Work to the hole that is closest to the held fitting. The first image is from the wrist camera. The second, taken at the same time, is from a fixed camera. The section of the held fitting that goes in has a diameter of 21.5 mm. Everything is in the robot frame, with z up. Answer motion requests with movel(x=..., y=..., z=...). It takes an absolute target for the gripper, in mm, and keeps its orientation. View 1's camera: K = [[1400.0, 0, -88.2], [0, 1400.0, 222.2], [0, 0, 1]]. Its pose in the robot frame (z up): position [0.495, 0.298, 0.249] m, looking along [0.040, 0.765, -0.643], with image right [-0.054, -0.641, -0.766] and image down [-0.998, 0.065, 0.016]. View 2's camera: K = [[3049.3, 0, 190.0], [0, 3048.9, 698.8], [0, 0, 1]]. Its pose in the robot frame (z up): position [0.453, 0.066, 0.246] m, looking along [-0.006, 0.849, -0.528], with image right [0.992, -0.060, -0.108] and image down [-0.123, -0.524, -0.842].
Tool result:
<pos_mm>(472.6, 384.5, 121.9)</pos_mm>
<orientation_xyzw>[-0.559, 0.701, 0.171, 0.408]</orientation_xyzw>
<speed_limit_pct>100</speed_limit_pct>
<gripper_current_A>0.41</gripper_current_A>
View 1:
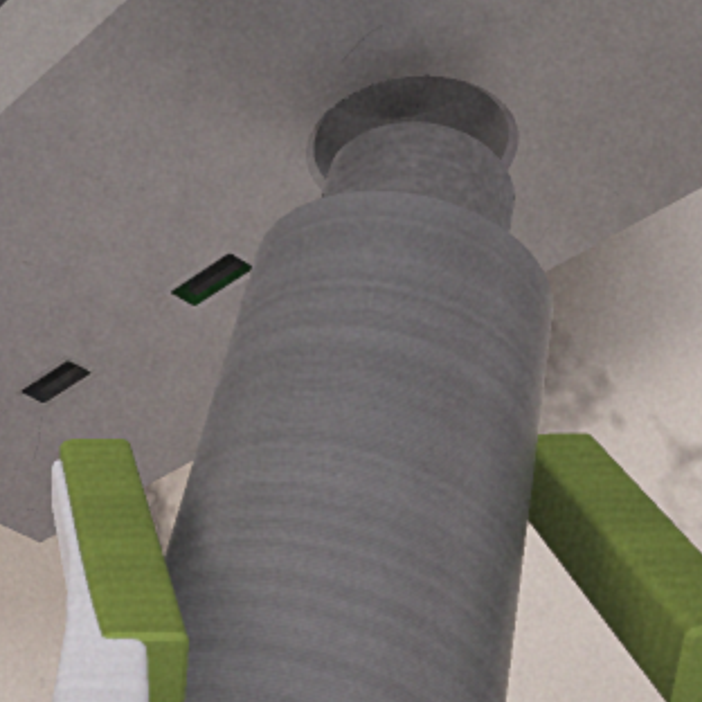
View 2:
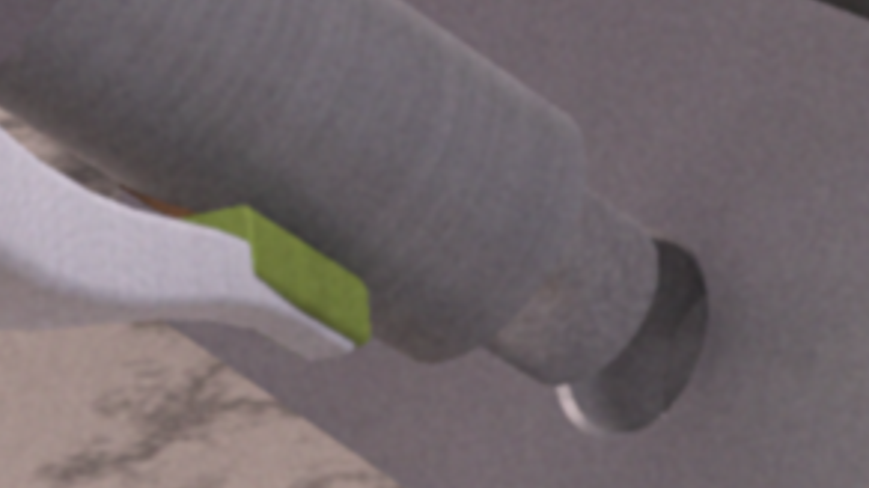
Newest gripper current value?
0.41 A

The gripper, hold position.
movel(x=472.6, y=384.5, z=121.9)
